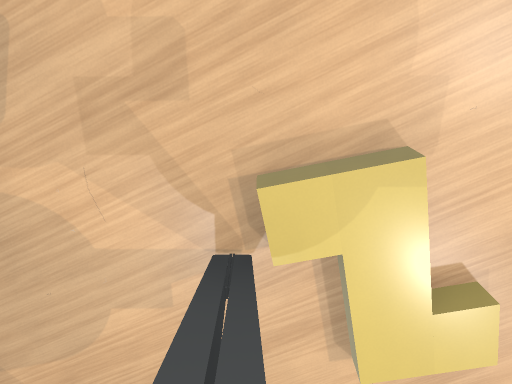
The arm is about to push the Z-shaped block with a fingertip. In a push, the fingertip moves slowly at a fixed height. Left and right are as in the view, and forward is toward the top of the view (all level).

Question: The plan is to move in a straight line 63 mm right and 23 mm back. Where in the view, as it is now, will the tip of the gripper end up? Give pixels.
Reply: (389, 309)

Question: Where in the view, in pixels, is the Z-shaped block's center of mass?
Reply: (382, 274)

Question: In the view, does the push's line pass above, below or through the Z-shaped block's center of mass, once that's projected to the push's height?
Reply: Below it

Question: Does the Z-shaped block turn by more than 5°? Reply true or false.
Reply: true
